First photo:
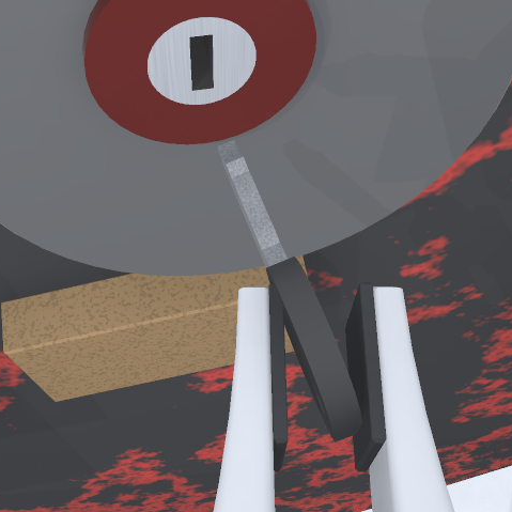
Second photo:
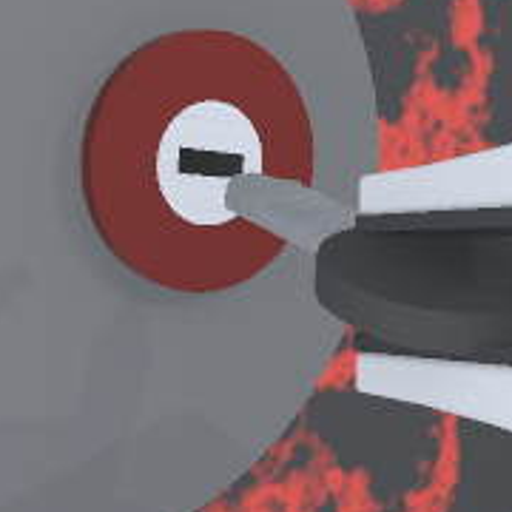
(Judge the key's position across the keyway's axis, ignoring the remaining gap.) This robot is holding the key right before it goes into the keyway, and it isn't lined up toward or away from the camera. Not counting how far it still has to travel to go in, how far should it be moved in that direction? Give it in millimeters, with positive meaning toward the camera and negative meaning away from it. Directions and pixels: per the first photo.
+4 mm
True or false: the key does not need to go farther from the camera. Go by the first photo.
True
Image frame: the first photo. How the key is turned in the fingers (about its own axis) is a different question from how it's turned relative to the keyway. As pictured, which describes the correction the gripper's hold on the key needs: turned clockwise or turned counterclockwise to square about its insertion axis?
It needs to be turned clockwise.
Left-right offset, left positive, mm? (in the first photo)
-1 mm
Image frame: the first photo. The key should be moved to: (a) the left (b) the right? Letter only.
a
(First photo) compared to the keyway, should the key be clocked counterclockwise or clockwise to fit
clockwise
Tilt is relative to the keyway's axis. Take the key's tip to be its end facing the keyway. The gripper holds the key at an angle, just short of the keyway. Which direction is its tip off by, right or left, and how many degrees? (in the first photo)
Left, 10 degrees
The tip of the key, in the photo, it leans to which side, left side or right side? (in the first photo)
left
